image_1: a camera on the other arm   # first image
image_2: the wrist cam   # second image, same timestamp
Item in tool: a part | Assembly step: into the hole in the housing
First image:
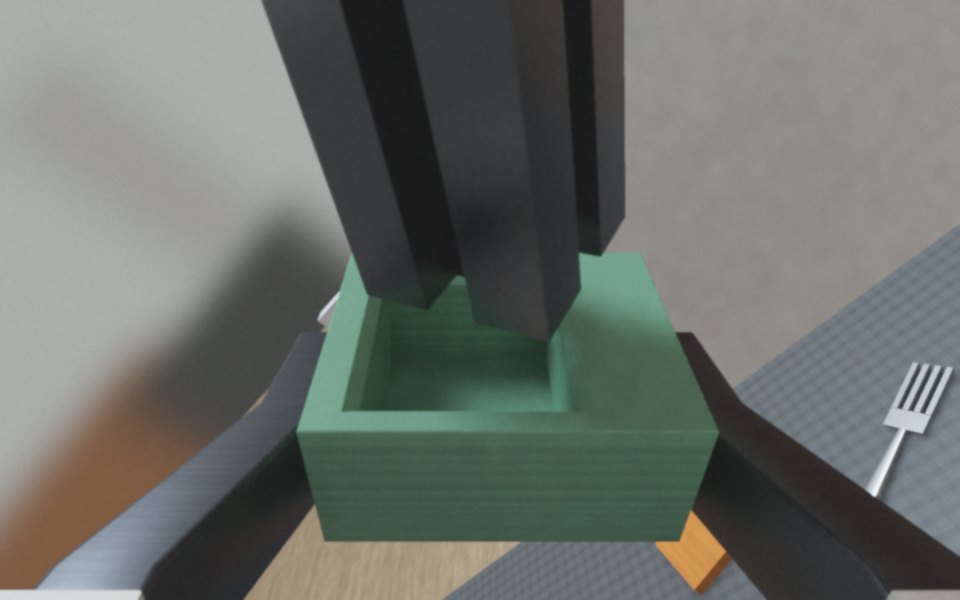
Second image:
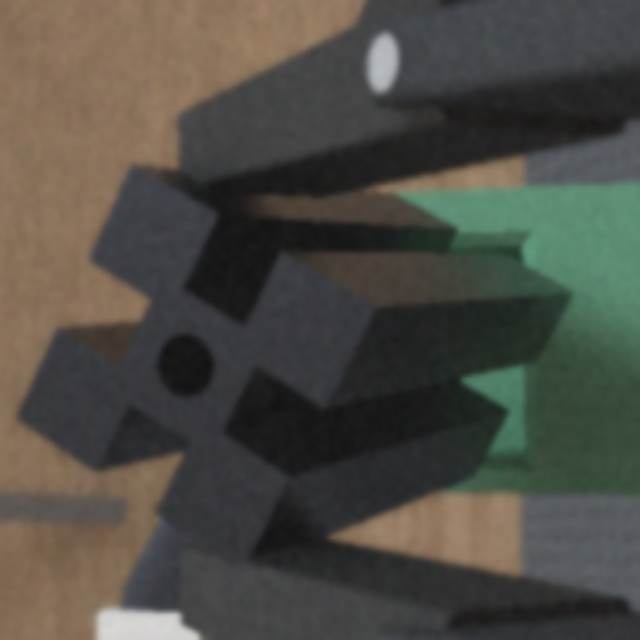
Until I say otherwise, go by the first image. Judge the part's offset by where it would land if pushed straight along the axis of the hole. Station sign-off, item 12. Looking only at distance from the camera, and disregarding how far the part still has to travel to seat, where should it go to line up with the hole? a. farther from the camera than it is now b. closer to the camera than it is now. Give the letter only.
b
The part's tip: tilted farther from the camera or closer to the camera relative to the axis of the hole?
farther
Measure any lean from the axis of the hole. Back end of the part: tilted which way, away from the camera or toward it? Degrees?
Toward the camera, 4°
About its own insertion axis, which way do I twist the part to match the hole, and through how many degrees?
Counterclockwise, through 30 degrees.
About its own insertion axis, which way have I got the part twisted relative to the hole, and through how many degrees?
Clockwise, through 30 degrees.
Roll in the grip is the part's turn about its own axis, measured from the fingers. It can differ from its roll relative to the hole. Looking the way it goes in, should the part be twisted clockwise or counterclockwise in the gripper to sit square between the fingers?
It should be twisted counterclockwise in the gripper.
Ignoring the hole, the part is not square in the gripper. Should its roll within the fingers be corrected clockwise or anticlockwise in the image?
Anticlockwise
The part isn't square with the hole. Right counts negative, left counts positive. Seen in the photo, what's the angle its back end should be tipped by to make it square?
-9°
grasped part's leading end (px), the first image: [499, 255]
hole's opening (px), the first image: [468, 330]
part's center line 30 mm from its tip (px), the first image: [466, 60]
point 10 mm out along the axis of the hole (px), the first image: [468, 280]
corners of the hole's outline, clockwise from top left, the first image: [383, 276], [554, 276], [579, 401], [357, 401]
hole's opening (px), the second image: [416, 351]
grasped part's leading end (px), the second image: [434, 334]
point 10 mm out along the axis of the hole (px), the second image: [405, 351]
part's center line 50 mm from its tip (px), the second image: [294, 351]
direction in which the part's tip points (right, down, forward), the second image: [0.43, -0.04, 0.90]
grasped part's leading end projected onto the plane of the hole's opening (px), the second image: [448, 335]
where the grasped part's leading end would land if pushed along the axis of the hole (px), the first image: [497, 321]
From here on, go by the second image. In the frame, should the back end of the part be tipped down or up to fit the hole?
up
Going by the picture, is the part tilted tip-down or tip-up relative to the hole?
tip-up
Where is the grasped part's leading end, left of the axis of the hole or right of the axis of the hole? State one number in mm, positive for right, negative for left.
5
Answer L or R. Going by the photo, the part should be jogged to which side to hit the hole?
L
